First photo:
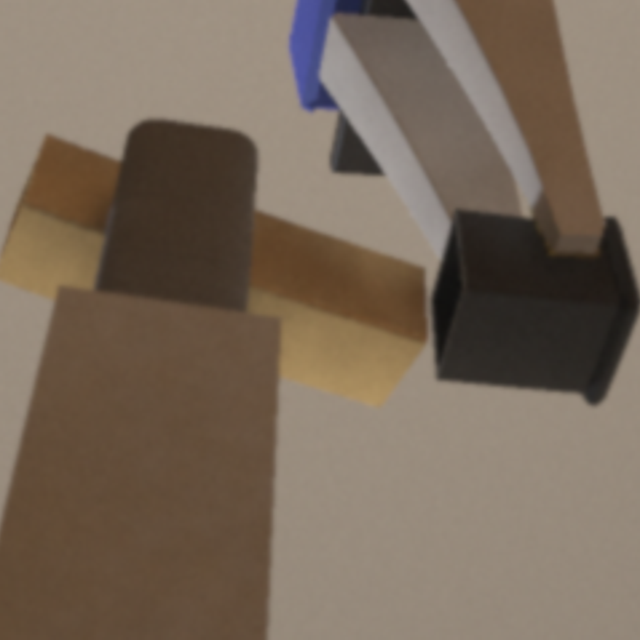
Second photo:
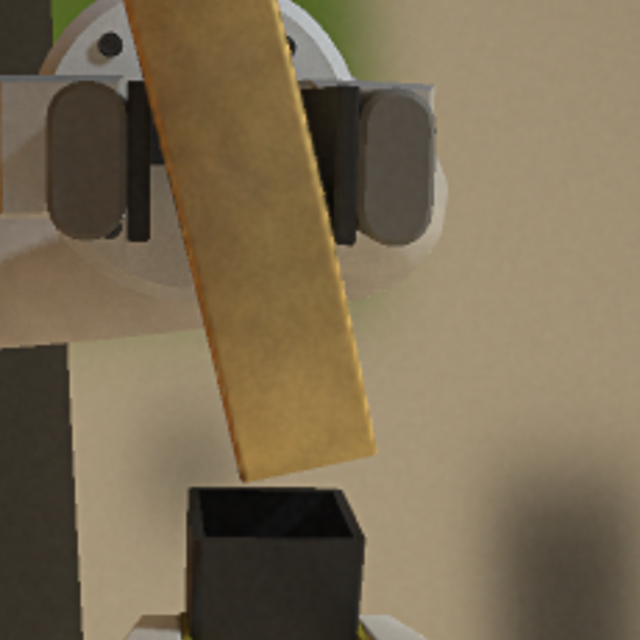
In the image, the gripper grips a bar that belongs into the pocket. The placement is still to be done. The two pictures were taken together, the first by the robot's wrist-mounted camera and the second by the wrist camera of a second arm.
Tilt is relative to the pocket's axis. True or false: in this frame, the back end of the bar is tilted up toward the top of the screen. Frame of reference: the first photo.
True

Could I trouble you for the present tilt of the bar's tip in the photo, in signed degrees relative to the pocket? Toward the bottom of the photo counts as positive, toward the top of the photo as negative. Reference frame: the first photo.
+11°

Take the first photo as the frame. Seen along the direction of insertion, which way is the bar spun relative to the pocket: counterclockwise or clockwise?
It's spun clockwise.

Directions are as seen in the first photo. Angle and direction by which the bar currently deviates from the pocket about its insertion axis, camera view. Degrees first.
4° clockwise

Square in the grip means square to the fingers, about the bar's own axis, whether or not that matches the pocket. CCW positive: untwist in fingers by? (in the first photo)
+4°

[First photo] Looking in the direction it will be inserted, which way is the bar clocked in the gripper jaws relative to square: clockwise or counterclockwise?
Clockwise

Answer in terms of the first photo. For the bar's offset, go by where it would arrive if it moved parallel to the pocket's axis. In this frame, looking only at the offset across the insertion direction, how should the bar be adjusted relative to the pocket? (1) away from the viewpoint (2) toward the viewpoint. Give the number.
1

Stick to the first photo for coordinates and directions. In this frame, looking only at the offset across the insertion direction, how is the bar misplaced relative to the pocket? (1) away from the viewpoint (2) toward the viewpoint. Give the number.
2

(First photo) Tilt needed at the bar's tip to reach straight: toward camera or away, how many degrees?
Toward, 10°

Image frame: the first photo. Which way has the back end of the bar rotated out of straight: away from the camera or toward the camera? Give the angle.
Toward the camera, 10°
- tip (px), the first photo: (402, 337)
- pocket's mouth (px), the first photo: (446, 294)
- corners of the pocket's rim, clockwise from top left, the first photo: (454, 216), (463, 287), (437, 372), (431, 299)
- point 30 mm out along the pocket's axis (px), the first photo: (229, 266)
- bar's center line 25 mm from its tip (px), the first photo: (230, 280)
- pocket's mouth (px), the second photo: (272, 512)
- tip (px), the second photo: (305, 448)
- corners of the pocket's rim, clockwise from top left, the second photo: (198, 489), (332, 491), (354, 538), (204, 537)
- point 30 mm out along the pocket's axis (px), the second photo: (282, 235)
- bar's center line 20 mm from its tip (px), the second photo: (267, 275)
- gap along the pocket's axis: 5.6 mm
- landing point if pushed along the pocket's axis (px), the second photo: (302, 496)
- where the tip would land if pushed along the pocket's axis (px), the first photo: (442, 342)
